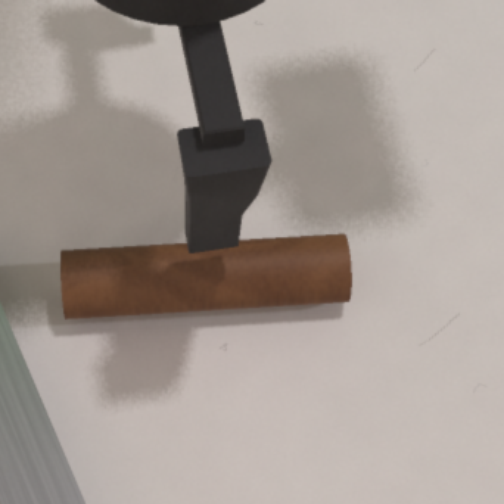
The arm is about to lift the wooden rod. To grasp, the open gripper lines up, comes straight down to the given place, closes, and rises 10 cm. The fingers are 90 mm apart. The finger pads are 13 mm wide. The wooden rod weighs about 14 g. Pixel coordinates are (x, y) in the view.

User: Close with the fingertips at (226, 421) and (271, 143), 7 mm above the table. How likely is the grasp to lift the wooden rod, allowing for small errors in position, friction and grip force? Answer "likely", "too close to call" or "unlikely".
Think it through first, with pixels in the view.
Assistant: Way in: clear.
The fingers overlap it by 13 mm from their tips.
Width at the pads: 22 mm
Once gripped, the pads press on it head-on.
Weight: about 14 g
Center of mass: (205, 276), 13 mm horizontally from the middle of where it's gripped
The pads can hold that.
Answer: likely
